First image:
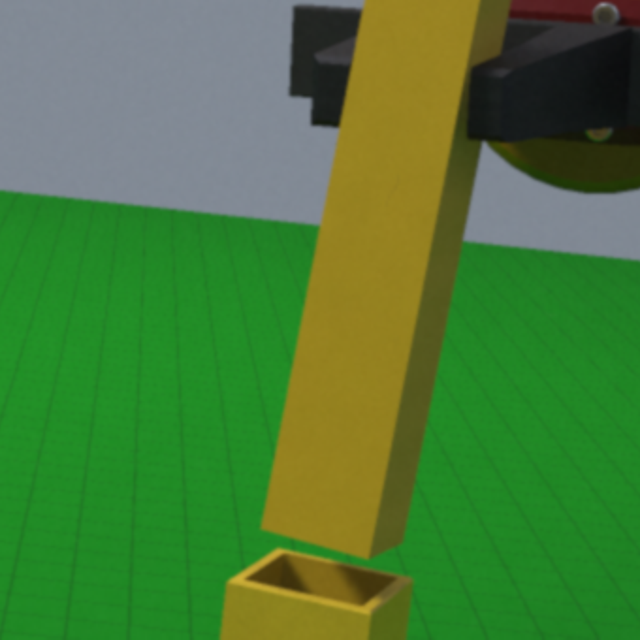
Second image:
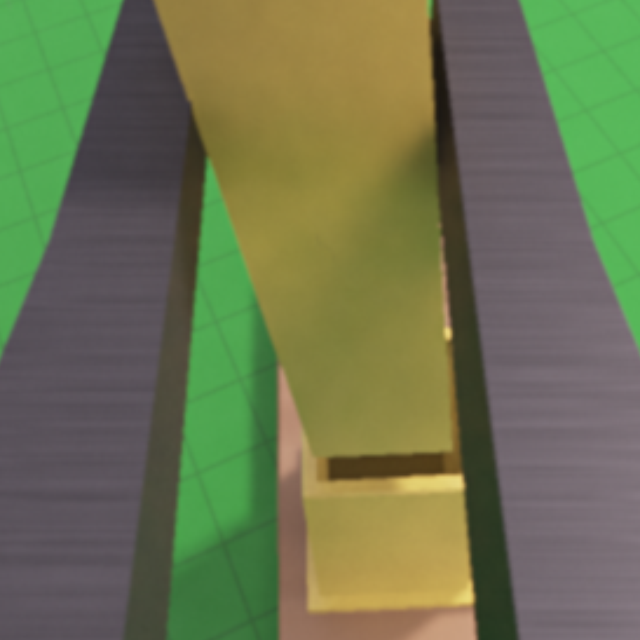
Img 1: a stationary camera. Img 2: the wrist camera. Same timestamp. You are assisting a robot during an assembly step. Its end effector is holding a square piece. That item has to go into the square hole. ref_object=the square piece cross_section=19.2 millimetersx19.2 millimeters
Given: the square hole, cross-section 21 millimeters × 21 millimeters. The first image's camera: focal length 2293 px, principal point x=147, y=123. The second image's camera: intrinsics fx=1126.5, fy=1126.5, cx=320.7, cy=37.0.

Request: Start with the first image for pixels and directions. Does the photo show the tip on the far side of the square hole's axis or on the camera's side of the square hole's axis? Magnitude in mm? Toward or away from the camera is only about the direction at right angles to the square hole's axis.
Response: 0.0 mm

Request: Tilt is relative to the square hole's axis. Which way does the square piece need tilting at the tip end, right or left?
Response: Right

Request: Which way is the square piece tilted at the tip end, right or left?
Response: Left

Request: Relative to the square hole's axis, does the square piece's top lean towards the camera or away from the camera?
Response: Away

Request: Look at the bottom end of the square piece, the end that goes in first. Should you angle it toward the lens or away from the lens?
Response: away

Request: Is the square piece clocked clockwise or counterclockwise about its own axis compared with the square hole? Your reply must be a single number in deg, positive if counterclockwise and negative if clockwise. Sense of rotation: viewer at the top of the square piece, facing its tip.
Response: -1

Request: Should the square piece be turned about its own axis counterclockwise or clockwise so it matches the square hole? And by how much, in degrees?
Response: Counterclockwise, 1 degree
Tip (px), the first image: x=332, y=536
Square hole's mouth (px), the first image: x=321, y=578
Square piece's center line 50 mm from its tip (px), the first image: x=389, y=247
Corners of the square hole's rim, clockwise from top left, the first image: x=243, y=579, x=284, y=552, x=398, y=577, x=362, y=606
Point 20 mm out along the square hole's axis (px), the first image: x=335, y=463
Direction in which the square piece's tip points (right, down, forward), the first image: [-0.19, 0.98, 0.05]
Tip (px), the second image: x=379, y=386
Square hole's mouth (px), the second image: x=386, y=407
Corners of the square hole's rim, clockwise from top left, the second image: x=313, y=345, x=450, y=338, x=465, y=475, x=317, y=482
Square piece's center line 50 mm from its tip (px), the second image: x=347, y=210
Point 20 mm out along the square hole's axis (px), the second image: x=384, y=342
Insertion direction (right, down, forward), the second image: [0.05, 0.68, 0.73]
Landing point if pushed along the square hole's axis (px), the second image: x=380, y=409
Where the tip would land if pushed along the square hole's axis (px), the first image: x=327, y=579

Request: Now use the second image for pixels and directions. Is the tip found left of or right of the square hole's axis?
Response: Left

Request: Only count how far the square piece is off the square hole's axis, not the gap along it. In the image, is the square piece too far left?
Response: Yes
